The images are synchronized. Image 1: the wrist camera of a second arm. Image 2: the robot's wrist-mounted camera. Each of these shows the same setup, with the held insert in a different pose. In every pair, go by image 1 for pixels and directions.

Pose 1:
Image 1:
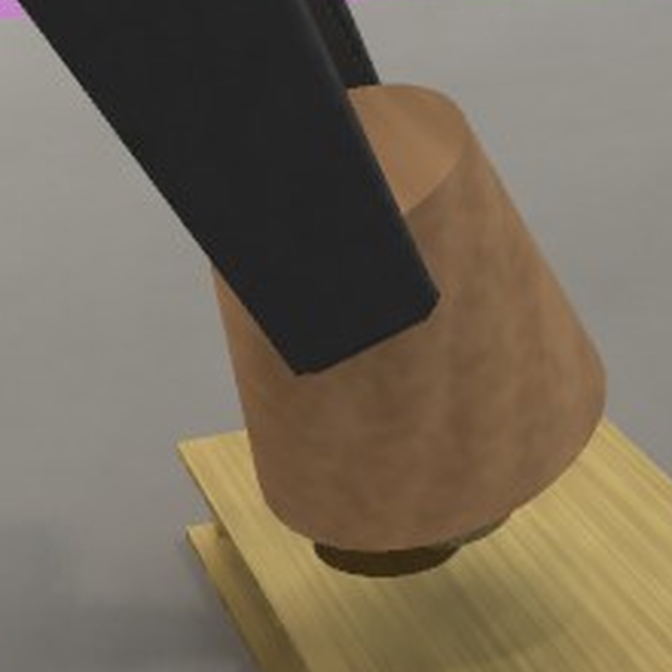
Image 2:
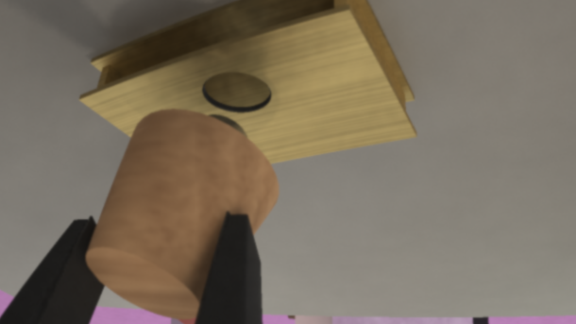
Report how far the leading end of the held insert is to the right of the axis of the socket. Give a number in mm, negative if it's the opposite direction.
8.6
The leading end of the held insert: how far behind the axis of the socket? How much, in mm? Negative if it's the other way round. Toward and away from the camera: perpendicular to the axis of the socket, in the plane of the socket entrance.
-5.0
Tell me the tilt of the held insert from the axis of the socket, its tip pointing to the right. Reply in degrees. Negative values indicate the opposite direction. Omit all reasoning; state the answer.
15
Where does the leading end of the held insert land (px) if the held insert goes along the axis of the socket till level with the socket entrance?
[460, 557]

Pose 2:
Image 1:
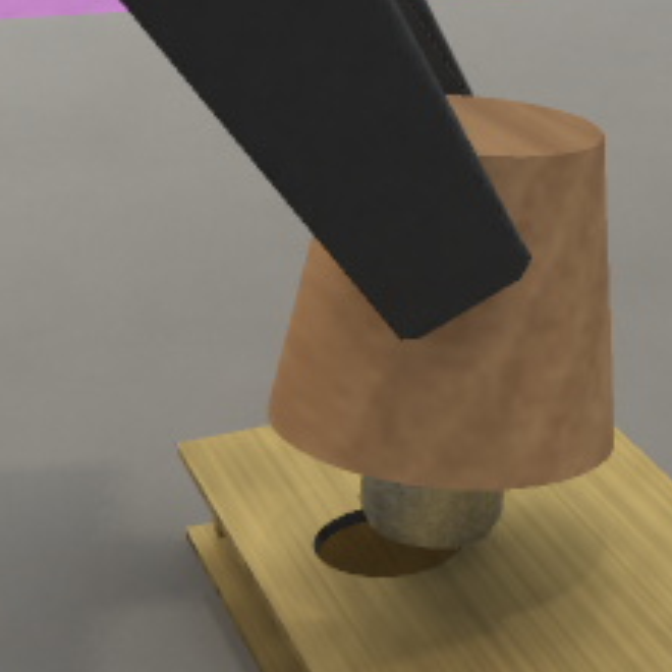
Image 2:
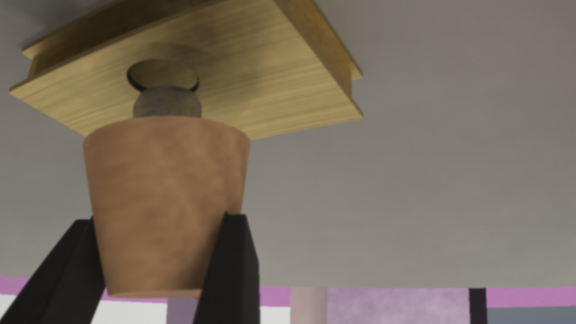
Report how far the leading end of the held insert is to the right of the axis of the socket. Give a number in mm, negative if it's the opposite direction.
5.0
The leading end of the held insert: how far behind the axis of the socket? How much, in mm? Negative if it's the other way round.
-0.2
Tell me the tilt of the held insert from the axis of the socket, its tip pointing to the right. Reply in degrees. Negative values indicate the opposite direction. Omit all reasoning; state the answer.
-8
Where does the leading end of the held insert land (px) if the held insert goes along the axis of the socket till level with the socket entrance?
[428, 539]

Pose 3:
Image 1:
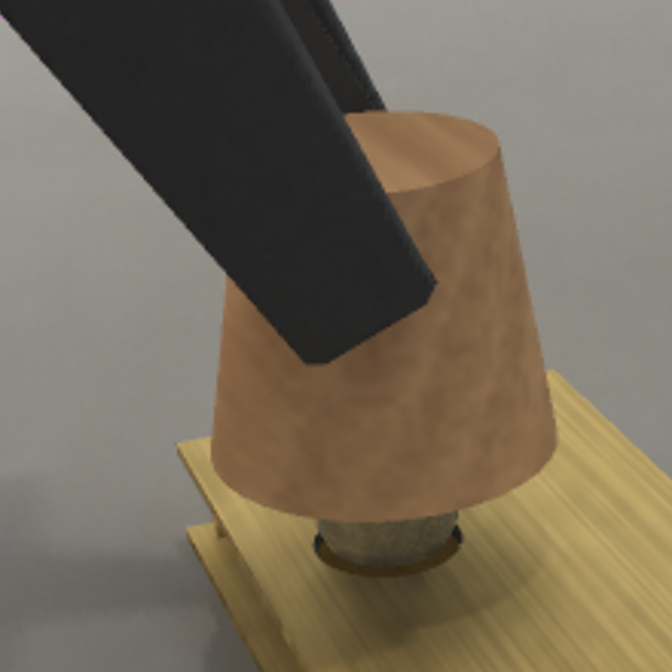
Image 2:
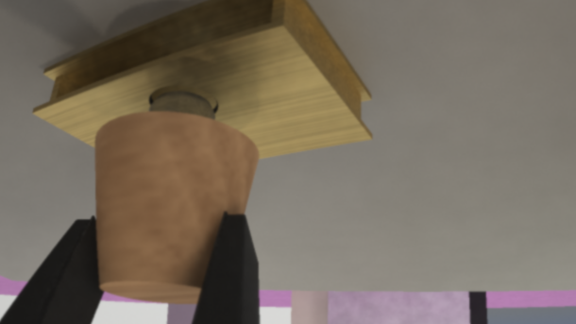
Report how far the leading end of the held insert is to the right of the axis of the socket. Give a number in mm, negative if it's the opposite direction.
0.0
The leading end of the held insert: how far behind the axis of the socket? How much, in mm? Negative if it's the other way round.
0.0
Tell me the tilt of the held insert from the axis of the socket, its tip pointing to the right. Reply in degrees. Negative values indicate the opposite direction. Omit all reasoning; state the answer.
0
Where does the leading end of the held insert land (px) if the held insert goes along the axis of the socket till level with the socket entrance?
[387, 540]

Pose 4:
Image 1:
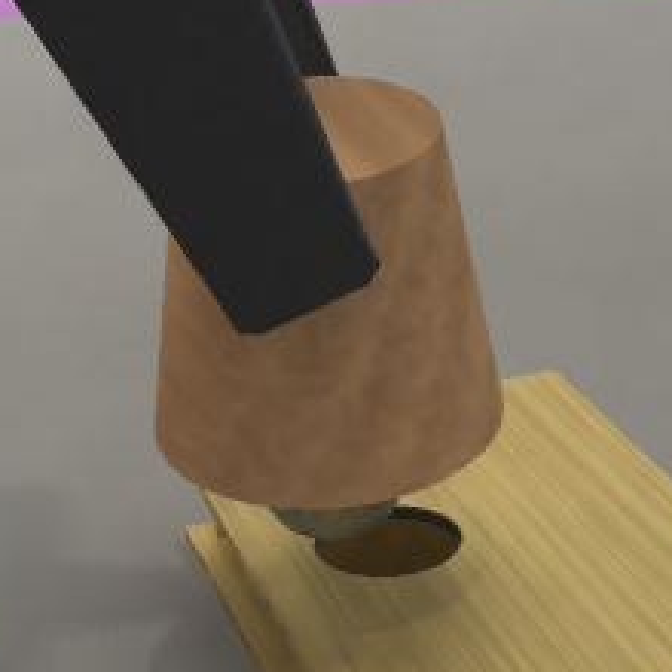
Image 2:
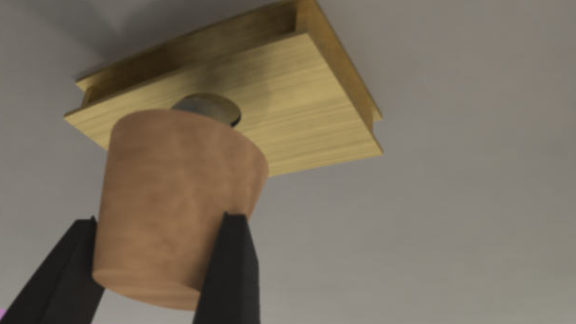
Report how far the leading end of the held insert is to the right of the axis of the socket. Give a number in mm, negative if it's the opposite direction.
-6.2
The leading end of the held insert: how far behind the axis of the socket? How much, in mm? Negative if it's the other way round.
0.7
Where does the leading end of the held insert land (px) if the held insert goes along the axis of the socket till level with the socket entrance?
[336, 540]

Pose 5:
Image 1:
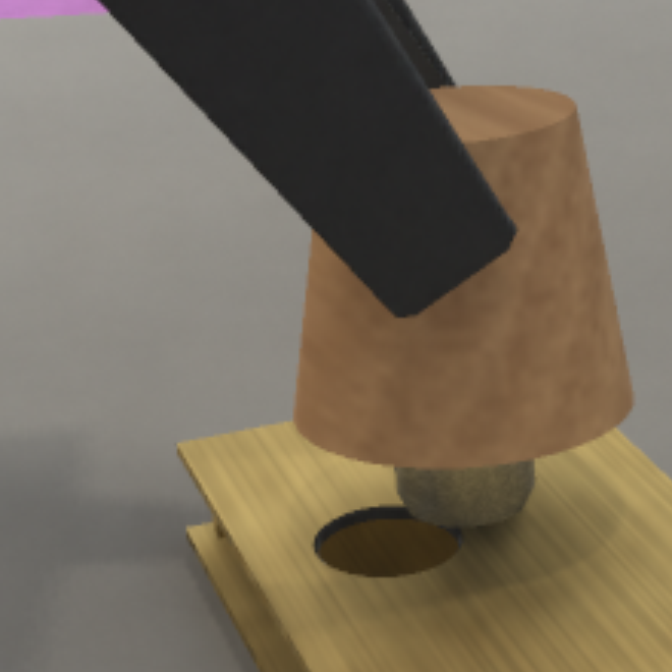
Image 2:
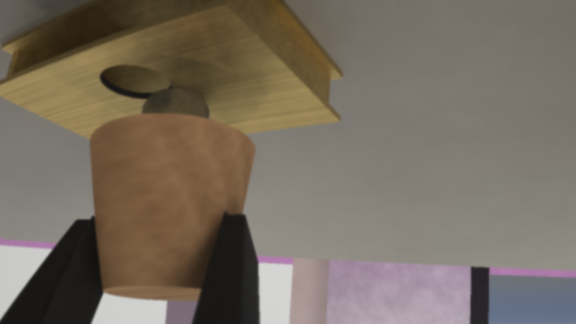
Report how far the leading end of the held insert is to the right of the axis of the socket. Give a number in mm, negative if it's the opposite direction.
9.7
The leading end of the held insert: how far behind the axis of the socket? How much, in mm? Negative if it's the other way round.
7.4
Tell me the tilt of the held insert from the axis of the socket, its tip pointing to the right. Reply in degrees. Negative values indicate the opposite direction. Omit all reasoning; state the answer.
1
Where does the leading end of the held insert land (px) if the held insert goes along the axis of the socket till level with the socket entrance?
[466, 508]
